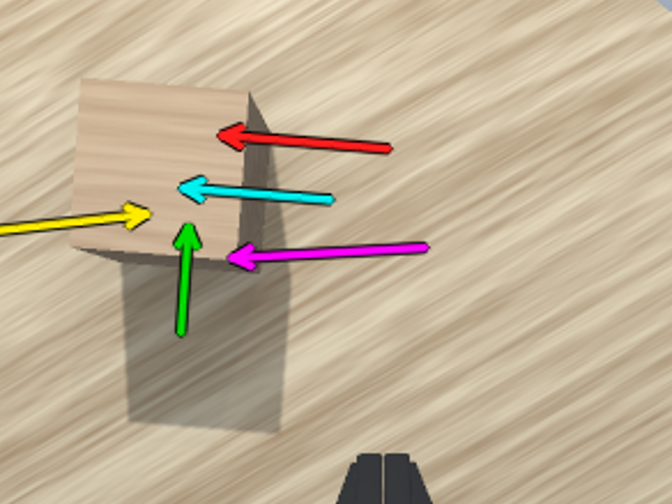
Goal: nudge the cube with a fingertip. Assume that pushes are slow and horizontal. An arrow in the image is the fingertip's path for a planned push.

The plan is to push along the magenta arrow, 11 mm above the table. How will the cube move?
It slides, and turns clockwise by about 25° (seen from above).
